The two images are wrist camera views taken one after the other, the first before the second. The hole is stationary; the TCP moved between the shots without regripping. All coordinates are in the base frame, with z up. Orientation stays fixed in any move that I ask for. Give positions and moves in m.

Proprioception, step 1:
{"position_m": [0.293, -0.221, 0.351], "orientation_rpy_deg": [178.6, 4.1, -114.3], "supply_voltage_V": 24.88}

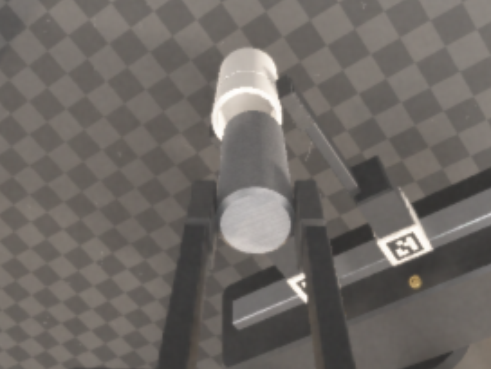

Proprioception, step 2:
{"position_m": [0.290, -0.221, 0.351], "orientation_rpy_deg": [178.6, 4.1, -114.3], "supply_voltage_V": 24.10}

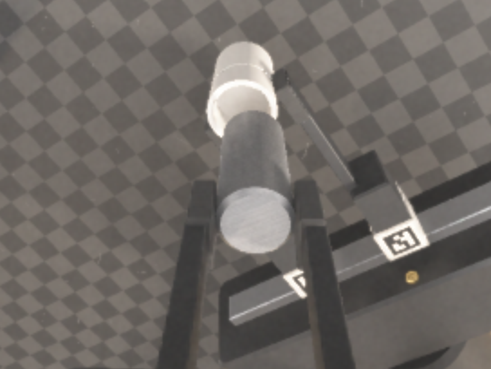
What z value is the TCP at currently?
0.351
